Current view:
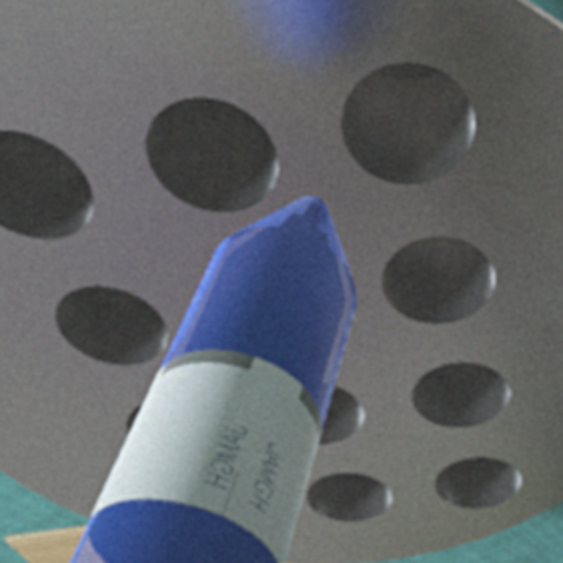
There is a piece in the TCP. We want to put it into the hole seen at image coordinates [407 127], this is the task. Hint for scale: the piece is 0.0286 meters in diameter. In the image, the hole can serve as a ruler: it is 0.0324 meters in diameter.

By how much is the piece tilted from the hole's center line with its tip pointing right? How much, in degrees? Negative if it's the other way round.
9
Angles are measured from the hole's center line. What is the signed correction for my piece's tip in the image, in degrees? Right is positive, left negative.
-9°
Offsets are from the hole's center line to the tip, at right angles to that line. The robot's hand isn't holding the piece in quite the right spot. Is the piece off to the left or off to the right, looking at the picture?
It's off to the left.
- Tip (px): (312, 210)
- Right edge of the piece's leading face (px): (329, 213)
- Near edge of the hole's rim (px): (413, 62)
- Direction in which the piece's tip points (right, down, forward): [0.13, -0.76, 0.64]
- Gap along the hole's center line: 37 mm
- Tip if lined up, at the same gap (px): (408, 220)
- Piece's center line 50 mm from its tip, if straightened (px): (294, 382)
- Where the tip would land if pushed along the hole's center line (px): (322, 117)
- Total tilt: 9°
